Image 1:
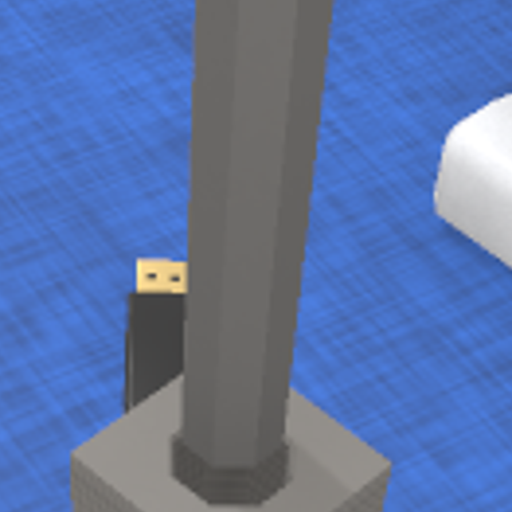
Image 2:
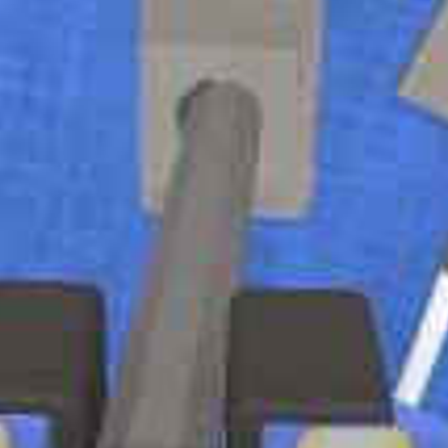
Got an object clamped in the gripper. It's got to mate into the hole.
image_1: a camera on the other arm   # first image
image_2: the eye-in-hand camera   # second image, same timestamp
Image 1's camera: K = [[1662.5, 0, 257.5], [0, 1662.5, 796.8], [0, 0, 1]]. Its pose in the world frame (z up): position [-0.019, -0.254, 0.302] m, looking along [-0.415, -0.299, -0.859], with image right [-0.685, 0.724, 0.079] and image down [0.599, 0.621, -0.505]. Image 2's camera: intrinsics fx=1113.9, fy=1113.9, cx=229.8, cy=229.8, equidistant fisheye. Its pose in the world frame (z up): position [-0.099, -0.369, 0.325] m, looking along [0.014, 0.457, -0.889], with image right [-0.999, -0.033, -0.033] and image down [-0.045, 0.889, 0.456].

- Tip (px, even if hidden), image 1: (231, 430)
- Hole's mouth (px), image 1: (232, 458)
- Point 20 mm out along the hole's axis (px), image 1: (250, 278)
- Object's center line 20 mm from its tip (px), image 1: (244, 253)
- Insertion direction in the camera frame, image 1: [-0.08, 0.51, 0.86]
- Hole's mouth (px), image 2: (216, 120)
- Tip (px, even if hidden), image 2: (227, 113)
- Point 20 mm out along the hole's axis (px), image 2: (208, 186)
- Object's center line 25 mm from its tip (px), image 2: (209, 202)
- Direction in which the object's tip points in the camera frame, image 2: [0.07, -0.47, 0.88]
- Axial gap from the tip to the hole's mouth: 1.2 mm
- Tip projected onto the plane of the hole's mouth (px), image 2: (227, 110)
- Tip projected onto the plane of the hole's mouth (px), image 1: (231, 440)
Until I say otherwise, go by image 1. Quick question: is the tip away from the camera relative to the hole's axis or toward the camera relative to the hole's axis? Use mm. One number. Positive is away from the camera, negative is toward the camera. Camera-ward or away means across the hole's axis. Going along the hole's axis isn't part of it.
1.9
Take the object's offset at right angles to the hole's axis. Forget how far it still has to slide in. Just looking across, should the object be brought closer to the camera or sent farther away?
closer
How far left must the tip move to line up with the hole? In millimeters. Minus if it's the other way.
-0.3
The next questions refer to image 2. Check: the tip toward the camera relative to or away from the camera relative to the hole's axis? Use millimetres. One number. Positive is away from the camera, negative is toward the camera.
-1.6
